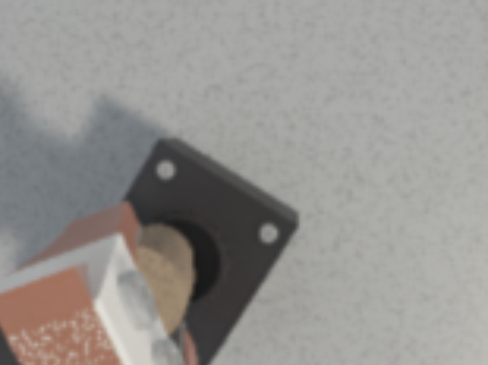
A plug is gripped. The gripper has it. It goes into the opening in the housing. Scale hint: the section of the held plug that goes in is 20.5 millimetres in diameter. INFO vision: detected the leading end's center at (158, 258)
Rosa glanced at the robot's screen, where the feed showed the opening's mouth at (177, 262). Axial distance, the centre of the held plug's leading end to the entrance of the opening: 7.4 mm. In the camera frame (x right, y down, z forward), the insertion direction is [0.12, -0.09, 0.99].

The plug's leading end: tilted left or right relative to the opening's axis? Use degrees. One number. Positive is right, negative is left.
2

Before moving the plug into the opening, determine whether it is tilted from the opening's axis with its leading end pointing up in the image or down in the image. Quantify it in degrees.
Up, 9°

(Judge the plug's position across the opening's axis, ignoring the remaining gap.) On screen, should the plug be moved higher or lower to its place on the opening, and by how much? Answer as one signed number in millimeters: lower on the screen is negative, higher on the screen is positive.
-2.2 mm

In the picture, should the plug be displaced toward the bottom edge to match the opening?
Yes

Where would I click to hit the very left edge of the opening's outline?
(135, 261)

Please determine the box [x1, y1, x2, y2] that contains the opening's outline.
[135, 219, 220, 303]

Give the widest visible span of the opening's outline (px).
86 px

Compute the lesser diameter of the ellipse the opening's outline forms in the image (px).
83 px

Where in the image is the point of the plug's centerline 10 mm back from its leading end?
(149, 272)

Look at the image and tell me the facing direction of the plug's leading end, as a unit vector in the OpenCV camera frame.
[0.15, -0.24, 0.96]

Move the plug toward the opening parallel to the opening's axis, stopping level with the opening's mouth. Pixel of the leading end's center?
(164, 253)

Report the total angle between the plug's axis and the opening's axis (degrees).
9°
